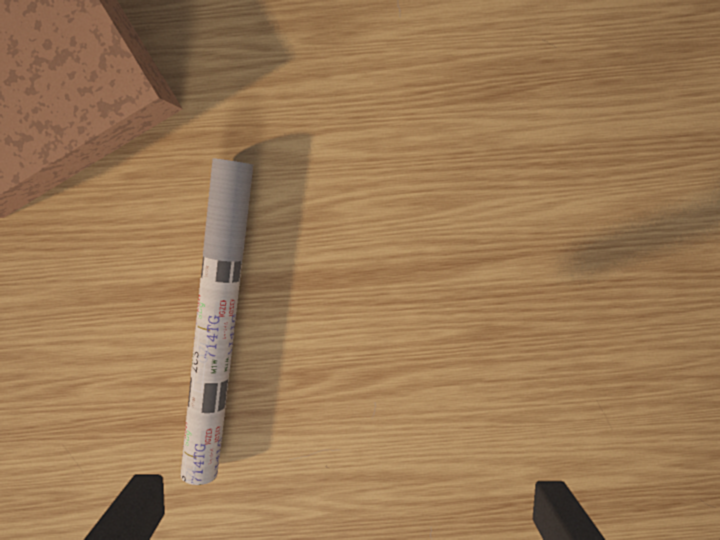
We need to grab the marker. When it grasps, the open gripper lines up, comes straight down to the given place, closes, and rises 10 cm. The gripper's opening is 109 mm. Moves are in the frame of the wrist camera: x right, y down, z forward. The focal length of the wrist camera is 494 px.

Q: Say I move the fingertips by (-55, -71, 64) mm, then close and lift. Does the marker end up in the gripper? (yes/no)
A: yes

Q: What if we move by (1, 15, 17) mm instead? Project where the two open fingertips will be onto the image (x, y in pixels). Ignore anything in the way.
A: (187, 516) and (517, 521)

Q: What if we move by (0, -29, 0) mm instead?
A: (164, 396) and (533, 402)

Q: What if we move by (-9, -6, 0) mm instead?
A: (135, 475) and (504, 481)
